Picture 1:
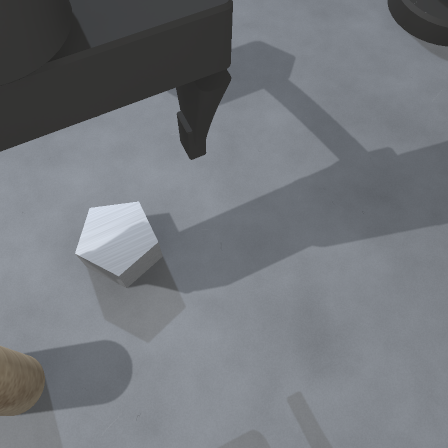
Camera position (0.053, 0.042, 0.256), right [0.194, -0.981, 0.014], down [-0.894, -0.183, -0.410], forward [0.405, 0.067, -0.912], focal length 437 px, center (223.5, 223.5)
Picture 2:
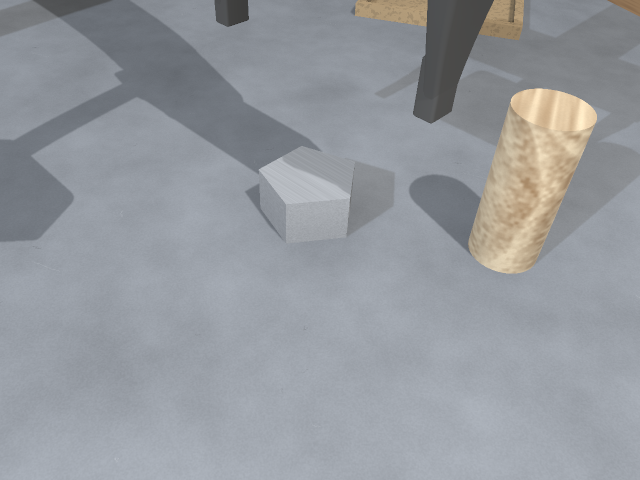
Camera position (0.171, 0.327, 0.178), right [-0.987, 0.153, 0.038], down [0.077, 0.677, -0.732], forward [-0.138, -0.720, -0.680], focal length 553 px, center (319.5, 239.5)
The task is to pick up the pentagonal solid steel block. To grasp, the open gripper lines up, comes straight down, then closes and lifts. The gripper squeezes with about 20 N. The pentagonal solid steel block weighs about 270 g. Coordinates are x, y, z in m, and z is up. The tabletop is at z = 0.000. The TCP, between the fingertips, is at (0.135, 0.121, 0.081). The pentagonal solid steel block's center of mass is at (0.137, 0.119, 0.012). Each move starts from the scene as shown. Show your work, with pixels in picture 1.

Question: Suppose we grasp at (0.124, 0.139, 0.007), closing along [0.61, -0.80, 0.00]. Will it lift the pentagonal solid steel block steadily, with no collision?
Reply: Open fingertips: (0, 295) and (160, 226)
Their height above the table: 0.007 m
Way in: clear.
The fingers overlap it by 0.017 m from their tips.
Width at the pads: 0.044 m
Once gripped, the pads press on it head-on.
Weight: about 270 g
Center of mass: (120, 243), 0.003 m horizontally from the middle of where it's gripped
The pads can hold that.
Answer: Yes

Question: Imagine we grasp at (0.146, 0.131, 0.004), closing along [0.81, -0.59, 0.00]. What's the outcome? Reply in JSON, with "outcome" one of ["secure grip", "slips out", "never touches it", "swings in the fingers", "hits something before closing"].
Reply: Open fingertips: (39, 283) and (169, 183)
Their height above the table: 0.004 m
Way in: clear.
The fingers overlap it by 0.020 m from their tips.
They meet a corner or a slope.
That's too steep for friction to hold.
Answer: {"outcome": "slips out"}

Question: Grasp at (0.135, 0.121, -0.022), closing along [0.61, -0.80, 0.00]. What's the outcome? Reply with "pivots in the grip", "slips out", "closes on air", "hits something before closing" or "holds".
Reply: Open fingertips: (54, 296) and (194, 234)
Their height above the table: -0.022 m
Way in: a finger hits the table at (36, 279).
Answer: hits something before closing

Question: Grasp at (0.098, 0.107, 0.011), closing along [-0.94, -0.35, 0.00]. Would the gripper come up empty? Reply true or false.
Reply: Open fingertips: (115, 230) and (127, 406)
Their height above the table: 0.011 m
Way in: a finger hits the pentagonal solid steel block at (120, 208).
Answer: true

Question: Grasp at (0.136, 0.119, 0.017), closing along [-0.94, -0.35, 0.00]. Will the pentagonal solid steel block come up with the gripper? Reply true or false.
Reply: Open fingertips: (113, 168) and (124, 325)
Their height above the table: 0.017 m
Way in: clear.
The fingers overlap it by 0.007 m from their tips.
Width at the pads: 0.044 m
Once gripped, the pads press on it head-on.
Weight: about 270 g
Center of mass: (120, 243), 0.002 m horizontally from the middle of where it's gripped
The pads can hold that.
Answer: true

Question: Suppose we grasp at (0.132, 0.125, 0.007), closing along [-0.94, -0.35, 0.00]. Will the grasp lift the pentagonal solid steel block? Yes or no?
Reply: Open fingertips: (104, 180) and (114, 334)
Their height above the table: 0.007 m
Way in: clear.
The fingers overlap it by 0.016 m from their tips.
Width at the pads: 0.042 m
Once gripped, the pads press on it about 20° from head-on.
Weight: about 270 g
Center of mass: (120, 243), 0.008 m horizontally from the middle of where it's gripped
The pads can hold that.
Answer: Yes
